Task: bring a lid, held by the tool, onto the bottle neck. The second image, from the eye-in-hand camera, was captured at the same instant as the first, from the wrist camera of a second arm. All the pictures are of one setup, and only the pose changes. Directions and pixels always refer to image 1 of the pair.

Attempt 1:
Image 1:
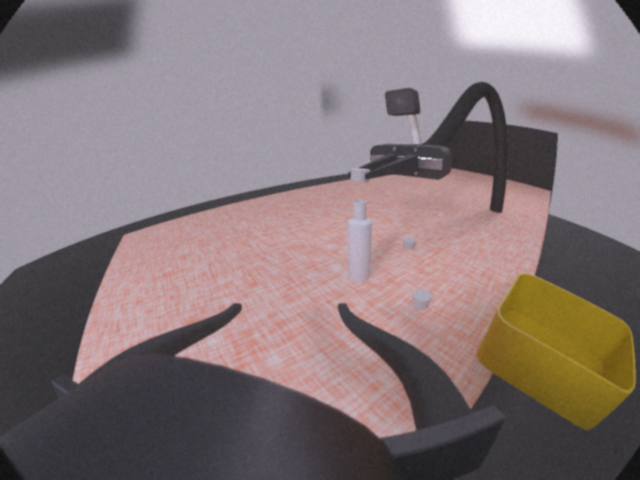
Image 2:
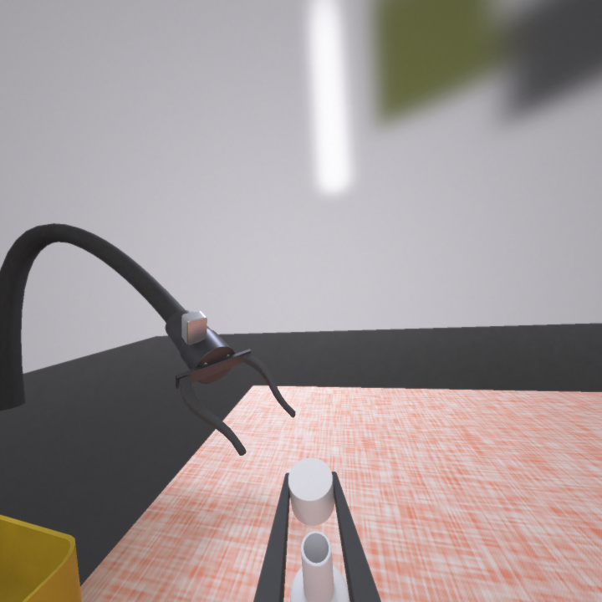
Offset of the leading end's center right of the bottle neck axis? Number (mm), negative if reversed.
0.1
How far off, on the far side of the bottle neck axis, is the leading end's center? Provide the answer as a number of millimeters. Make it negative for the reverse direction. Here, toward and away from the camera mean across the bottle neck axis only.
0.1
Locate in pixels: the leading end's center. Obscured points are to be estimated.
(359, 180)
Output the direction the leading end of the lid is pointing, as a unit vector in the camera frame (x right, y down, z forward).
[-0.04, 0.93, 0.36]

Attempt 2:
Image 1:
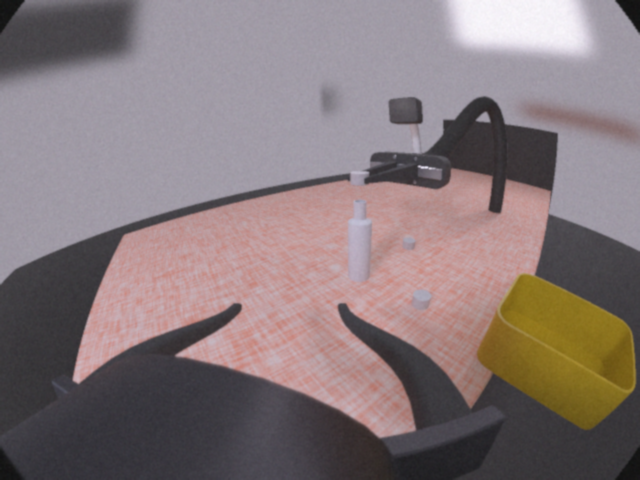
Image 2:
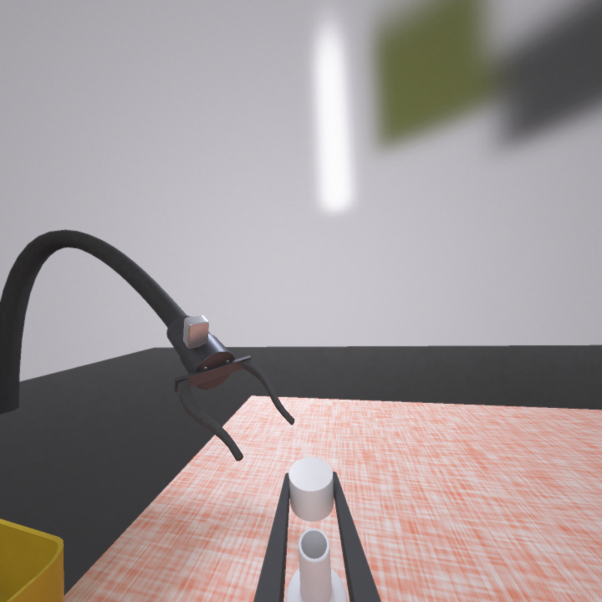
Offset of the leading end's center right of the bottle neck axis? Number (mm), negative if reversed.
0.0
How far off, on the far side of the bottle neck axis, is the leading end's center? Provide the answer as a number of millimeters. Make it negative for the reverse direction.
0.0
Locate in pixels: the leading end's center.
(359, 184)
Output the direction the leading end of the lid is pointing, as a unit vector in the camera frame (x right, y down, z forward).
[0.06, 0.91, 0.41]

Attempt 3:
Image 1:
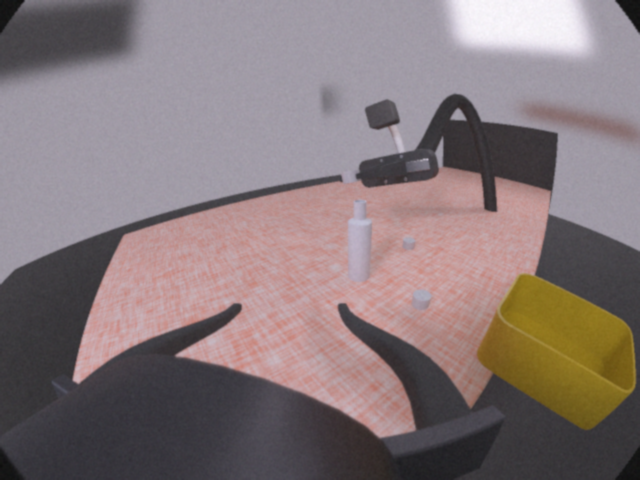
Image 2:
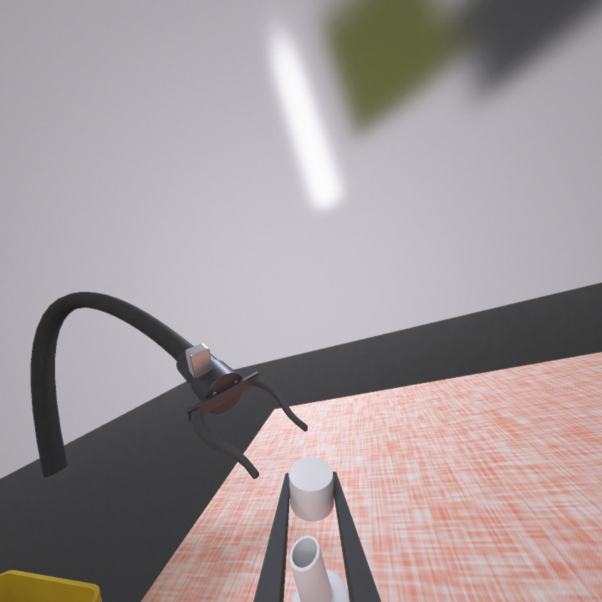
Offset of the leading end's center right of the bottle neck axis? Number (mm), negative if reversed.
-8.2
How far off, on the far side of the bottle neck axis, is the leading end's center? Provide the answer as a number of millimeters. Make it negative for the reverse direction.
5.1
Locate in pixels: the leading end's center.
(352, 182)
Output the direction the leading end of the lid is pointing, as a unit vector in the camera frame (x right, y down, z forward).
[0.22, 0.95, 0.23]
